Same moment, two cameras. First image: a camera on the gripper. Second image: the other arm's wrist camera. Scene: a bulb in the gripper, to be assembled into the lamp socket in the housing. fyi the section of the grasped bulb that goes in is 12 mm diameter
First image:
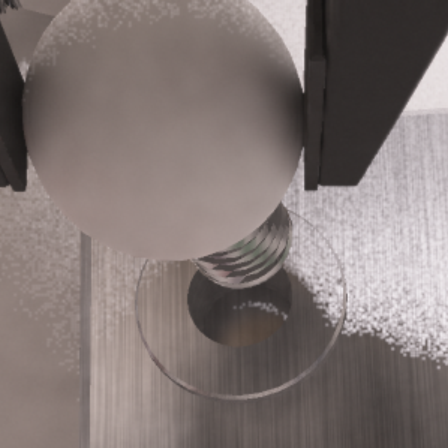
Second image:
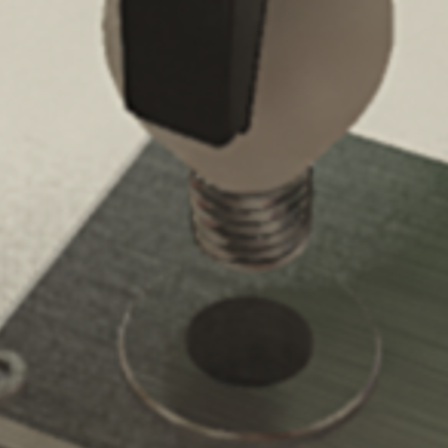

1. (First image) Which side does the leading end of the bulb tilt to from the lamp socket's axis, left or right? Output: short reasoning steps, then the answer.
Leading end at [243, 241]
30 mm back along its center line: [154, 102]
If it were straight, that would be at [199, 94]
The difference has a component of 44.5 px left
At about 11.37 px/mm, that's 44.5 / 11.37 = 3.9 mm
Its rear end leans asin(3.9 / 30) = 7° that way, so its leading end points right
Final answer: right

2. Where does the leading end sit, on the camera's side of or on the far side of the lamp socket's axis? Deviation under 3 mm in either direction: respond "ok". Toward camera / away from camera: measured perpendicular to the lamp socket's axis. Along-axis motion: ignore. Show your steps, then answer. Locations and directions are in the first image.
The first image: leading end at [243, 241], lamp socket at [239, 296]
The second image: leading end at [251, 229], lamp socket at [249, 340]
Let g be the gap along the axis, d the offset away from the first image's camera, and s the offset to the right in the first image
s ≈ 2.4 mm
In the first image it looks 5.7 mm out along the axis: 0.4 g + 0.92 d - 0.02 s = 5.7
In the second image it looks 10.8 mm out along the axis: 0.71 g + 0.1 d + 0.7 s = 10.8
Solving: g = 12.7 mm, d = 0.7 mm
Final answer: ok
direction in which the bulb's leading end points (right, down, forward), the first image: [0.20, 0.24, 0.95]
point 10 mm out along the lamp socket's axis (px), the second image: [253, 267]
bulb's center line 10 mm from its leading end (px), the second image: [250, 158]
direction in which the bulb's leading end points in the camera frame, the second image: [0.09, 0.64, 0.76]
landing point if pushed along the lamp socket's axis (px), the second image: [247, 323]
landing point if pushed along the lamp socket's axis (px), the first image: [256, 286]

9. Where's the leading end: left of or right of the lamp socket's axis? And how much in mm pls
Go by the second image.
0.3 mm left

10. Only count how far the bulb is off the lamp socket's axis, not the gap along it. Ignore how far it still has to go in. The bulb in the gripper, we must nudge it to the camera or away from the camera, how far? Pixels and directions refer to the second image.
To the camera, 2.4 mm.

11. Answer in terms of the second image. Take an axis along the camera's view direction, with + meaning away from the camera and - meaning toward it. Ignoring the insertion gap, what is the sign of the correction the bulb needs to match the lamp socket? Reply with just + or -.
-
